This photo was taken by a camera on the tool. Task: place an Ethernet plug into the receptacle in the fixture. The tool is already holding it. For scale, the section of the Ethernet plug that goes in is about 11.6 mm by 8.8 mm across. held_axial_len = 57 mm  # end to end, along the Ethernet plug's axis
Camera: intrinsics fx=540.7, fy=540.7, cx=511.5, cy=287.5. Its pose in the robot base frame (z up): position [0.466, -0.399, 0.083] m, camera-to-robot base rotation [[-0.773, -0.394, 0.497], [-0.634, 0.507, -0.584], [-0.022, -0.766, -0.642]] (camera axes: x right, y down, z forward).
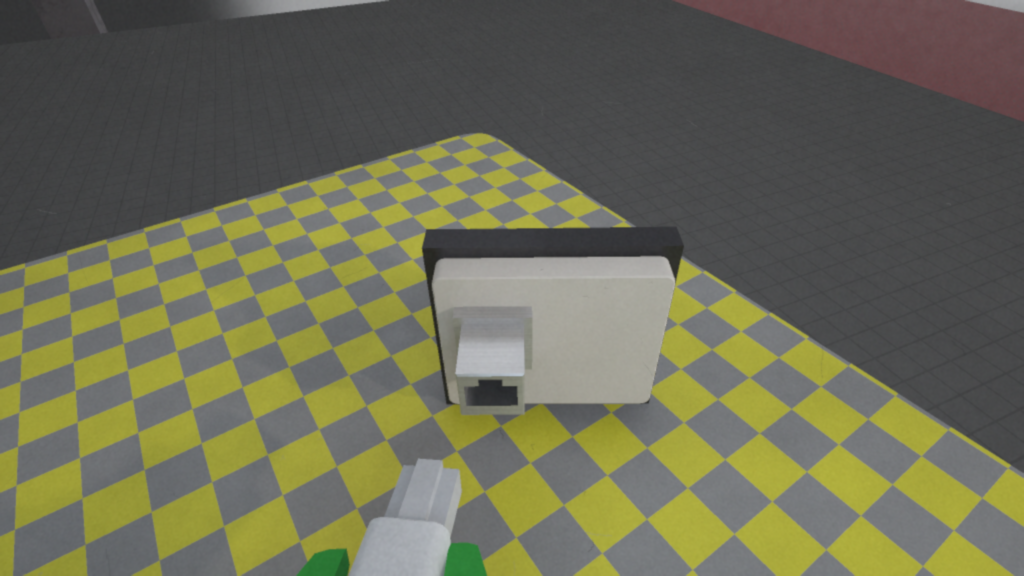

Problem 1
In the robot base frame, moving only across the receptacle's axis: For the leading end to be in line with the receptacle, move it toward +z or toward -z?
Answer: +z
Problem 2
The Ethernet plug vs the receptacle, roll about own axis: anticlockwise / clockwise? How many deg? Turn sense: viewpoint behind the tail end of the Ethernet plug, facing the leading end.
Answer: Anticlockwise, 1°
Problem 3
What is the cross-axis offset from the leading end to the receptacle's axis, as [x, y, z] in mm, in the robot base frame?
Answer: [-9.0, -7.2, 4.5]
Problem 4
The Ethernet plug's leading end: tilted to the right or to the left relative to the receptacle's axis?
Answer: Right
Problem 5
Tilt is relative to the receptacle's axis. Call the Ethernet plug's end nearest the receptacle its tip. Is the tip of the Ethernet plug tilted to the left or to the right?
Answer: The tip is tilted to the right.
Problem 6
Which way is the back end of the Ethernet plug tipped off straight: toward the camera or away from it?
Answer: The back end is tipped toward the camera.
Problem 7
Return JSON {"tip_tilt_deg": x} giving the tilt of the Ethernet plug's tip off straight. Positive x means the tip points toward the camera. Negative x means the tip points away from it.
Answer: {"tip_tilt_deg": -9}
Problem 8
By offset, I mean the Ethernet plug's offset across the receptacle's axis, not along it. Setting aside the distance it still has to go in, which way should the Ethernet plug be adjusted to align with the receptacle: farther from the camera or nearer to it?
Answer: Nearer
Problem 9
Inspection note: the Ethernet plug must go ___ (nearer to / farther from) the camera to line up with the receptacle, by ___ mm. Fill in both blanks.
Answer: Nearer to, 6.1 mm
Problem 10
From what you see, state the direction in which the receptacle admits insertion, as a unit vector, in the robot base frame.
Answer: [0.62, -0.78, 0.00]
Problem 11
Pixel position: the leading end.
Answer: (433, 477)
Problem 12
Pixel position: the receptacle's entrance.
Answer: (491, 396)
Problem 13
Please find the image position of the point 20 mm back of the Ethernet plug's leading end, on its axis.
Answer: (404, 568)
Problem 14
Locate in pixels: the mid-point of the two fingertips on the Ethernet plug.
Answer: (399, 553)
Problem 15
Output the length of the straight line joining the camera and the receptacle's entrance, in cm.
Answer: 12.5 cm
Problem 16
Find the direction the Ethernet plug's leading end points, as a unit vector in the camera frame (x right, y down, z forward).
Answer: [0.12, -0.50, 0.86]
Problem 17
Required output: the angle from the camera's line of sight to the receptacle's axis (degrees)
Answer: 51°
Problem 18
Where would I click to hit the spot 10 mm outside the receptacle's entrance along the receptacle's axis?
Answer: (489, 433)
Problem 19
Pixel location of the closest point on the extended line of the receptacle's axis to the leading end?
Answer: (487, 465)
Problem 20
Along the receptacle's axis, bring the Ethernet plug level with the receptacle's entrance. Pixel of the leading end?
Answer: (442, 408)
